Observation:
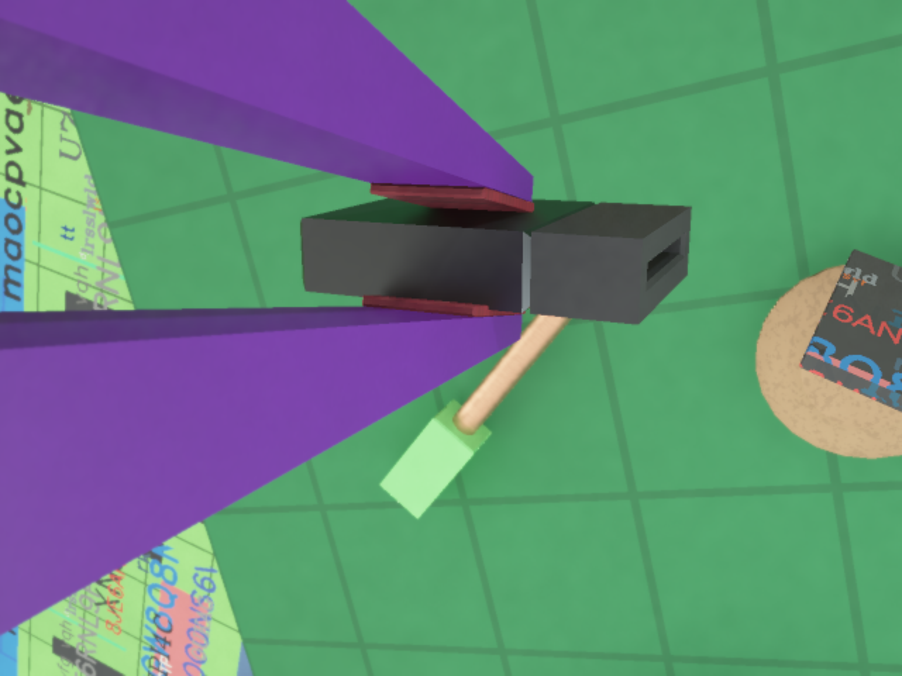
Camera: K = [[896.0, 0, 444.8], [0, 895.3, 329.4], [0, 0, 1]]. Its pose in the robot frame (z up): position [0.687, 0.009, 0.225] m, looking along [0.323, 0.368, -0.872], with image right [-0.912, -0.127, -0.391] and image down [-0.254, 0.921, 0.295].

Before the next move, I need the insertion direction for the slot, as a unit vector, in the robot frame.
[0.99, 0.17, -0.03]
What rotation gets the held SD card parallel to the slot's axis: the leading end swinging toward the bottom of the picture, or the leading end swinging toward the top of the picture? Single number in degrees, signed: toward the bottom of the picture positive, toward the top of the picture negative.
+19
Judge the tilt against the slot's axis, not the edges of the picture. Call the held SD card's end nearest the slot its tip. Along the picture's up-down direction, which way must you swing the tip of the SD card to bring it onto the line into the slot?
Downward
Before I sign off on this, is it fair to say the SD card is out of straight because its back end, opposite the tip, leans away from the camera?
Yes
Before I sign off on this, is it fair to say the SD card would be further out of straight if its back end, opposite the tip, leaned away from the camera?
Yes
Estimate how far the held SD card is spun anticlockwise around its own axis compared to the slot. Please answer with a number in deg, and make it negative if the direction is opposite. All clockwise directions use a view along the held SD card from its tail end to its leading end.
+21
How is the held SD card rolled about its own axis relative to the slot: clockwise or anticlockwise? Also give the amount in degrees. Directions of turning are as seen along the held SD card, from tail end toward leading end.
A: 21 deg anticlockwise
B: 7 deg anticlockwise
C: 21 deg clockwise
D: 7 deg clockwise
A
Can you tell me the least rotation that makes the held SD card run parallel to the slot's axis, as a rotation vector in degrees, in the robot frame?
[1, -3, 19]
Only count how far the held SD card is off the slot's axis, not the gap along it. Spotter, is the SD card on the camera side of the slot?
Yes
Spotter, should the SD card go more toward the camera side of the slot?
No
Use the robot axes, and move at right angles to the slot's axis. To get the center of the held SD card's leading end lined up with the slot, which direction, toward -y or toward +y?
-y
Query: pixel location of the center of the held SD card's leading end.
(827, 303)
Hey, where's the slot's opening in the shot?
(667, 259)
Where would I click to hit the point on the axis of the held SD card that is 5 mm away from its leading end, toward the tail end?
(870, 321)
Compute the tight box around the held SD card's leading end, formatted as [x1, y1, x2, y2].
[798, 248, 853, 366]
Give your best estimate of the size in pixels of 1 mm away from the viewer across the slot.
1.4
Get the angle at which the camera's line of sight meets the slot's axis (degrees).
79
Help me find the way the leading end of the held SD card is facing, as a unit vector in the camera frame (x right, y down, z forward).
[-0.85, -0.42, 0.33]
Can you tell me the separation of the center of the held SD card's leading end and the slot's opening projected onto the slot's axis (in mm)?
20.4
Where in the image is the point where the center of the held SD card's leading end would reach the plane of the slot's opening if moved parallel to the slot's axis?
(654, 289)
